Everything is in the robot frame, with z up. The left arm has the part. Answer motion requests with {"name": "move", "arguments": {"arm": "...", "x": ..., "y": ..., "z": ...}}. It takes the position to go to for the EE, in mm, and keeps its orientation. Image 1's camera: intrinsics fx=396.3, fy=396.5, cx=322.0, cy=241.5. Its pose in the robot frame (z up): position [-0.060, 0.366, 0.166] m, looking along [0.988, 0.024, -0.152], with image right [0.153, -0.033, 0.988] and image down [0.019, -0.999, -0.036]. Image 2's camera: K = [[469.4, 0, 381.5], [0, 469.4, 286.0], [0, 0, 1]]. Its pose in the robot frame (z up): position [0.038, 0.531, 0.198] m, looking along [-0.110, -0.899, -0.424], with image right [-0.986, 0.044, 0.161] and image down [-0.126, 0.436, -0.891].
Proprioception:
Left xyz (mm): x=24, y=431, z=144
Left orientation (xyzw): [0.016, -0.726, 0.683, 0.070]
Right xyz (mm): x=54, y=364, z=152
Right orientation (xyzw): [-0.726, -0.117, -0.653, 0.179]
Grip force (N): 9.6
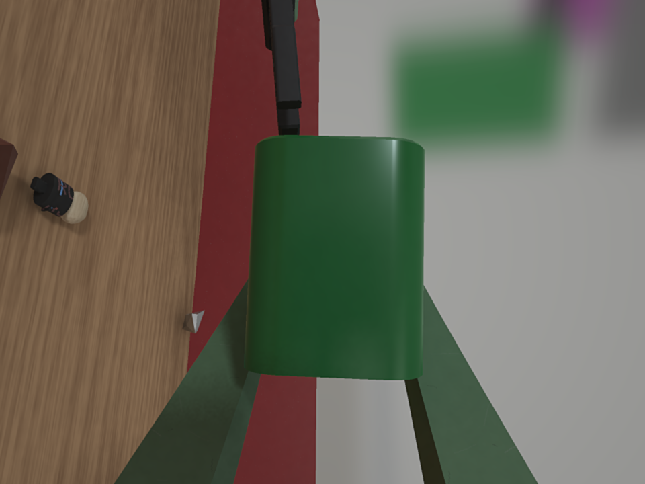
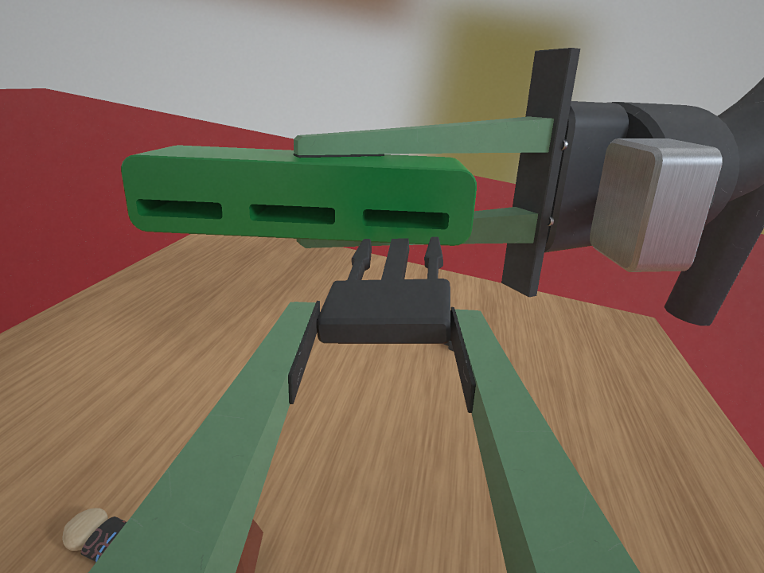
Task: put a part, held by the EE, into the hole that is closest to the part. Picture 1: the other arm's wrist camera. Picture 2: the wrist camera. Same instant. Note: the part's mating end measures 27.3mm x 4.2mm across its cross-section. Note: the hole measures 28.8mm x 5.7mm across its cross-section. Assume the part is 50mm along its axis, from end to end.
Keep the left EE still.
{"name": "move", "arguments": {"arm": "left", "x": 24, "y": 431, "z": 144}}
